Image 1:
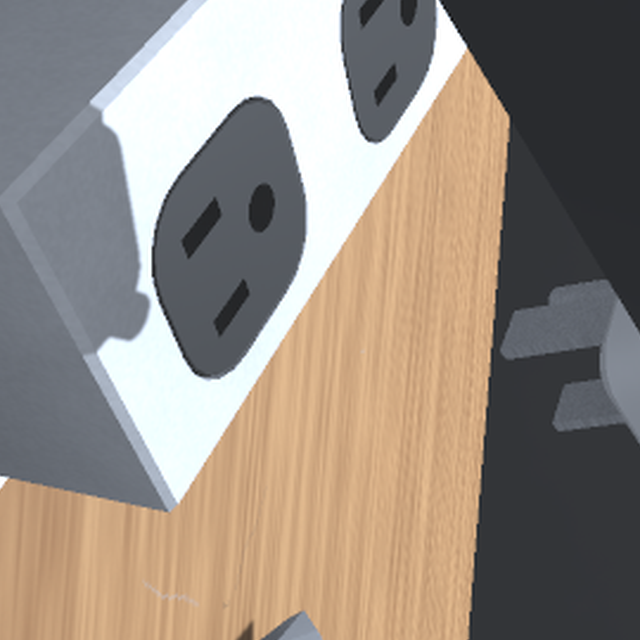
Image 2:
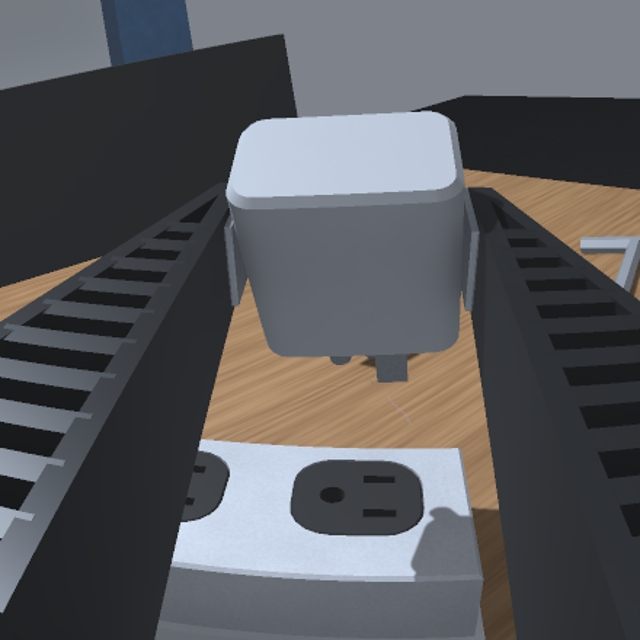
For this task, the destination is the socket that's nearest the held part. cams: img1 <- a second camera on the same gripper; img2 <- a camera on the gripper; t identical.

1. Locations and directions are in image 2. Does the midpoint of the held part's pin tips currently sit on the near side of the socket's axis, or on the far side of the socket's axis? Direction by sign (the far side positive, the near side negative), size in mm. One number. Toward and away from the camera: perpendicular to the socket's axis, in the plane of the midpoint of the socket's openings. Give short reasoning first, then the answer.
Image 2: tip at (368, 356), socket at (357, 495)
Image 1: tip at (544, 341), socket at (238, 240)
Let g be the gap along the axis, d the offset away from image 2's camera, and s the offset to the right in image 2
s ≈ 2.3 mm
In image 2 it looks 30.2 mm out along the axis: 0.75 g + 0.66 d - 0.01 s = 30.2
In image 1 it looks 3.9 mm across the axis (down is positive): 0.65 d + 0.76 s = 3.9
Solving: g = 37.4 mm, d = 3.3 mm
Answer: 3.3
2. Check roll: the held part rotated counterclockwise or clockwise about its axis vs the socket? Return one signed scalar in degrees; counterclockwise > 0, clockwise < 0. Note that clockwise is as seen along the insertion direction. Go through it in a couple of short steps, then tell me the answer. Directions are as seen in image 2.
Across its tip, its midline runs from (330, 357) to (406, 355)
Matched to the socket, that would run from (330, 357) to (406, 355)
So it's rolled about 0°
Answer: 0
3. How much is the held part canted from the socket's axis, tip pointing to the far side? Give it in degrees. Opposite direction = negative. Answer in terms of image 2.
26
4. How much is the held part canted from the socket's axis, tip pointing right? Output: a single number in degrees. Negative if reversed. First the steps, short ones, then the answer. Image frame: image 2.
Tip at (368, 356)
50 mm back along its center line: (347, 181)
If it were straight, that would be at (370, 128)
The difference has a component of 21.5 px left
At about 5.57 px/mm, that's 21.5 / 5.57 = 3.9 mm
Its back end leans asin(3.9 / 50) = 4° that way, so its tip points right
Answer: 4
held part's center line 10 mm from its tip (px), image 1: (620, 329)
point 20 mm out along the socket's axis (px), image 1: (406, 277)
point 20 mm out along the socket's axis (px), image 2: (357, 429)
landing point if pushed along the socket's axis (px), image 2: (367, 487)
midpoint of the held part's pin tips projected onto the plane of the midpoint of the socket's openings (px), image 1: (237, 272)
